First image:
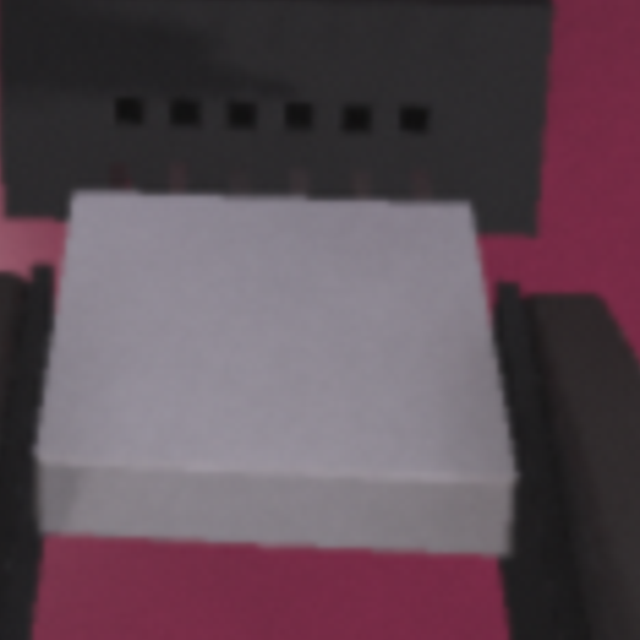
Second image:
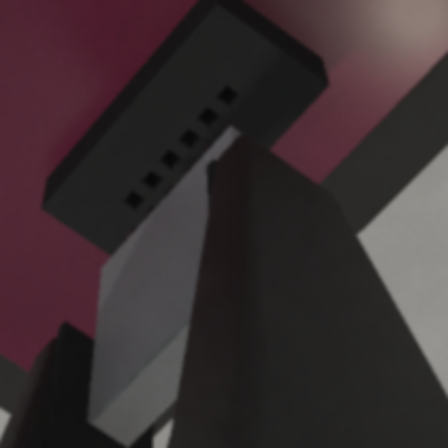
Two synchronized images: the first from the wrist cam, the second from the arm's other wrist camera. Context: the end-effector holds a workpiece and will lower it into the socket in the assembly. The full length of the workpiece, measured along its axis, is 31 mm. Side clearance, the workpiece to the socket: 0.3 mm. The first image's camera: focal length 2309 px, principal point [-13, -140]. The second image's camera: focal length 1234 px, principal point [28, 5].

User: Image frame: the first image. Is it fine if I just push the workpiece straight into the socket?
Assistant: Yes. It's lined up and straight, so slide it straight in.
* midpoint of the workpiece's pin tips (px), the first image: [268, 174]
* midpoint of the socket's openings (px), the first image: [269, 116]
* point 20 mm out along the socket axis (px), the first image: [271, 291]
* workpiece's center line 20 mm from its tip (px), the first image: [270, 367]
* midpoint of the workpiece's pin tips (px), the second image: [180, 179]
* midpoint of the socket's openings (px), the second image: [180, 149]
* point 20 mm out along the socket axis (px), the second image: [181, 243]
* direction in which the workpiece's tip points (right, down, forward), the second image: [0.11, -0.37, 0.92]
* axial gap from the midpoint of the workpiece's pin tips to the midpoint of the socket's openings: 7.1 mm
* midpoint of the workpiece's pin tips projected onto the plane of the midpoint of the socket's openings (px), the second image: [180, 148]
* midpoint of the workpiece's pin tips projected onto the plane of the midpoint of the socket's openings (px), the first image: [267, 117]
